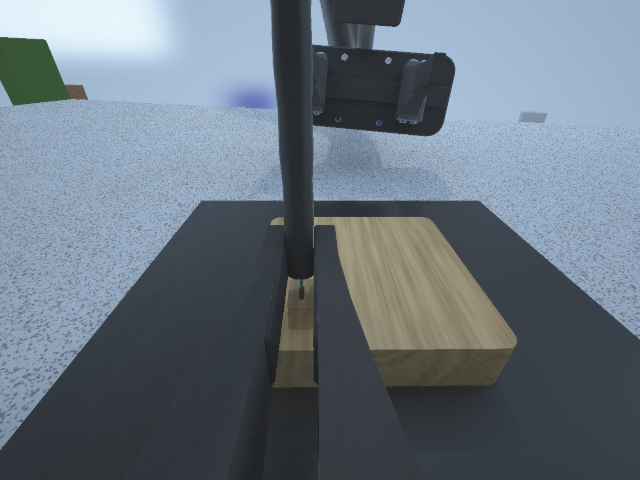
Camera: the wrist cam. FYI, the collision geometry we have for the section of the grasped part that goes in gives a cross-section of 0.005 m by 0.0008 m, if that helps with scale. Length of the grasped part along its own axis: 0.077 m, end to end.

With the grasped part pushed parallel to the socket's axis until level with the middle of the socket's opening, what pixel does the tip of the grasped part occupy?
(302, 286)

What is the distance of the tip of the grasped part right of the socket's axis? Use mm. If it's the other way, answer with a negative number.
0.2

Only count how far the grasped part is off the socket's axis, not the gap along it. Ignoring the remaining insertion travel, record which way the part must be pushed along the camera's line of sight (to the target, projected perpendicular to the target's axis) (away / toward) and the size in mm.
Toward, 2.7 mm

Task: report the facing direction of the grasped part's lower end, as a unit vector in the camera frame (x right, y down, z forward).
[0.00, 0.85, 0.53]

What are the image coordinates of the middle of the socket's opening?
(301, 292)

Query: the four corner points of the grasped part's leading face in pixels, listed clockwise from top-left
(300, 277), (303, 277), (303, 289), (300, 289)

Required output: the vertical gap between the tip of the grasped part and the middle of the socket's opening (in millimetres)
1.1 mm

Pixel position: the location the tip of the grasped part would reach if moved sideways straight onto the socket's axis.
(301, 289)

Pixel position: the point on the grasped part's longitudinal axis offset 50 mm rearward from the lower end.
(294, 83)

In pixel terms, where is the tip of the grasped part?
(301, 283)

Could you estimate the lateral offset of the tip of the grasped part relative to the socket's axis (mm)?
2.7 mm
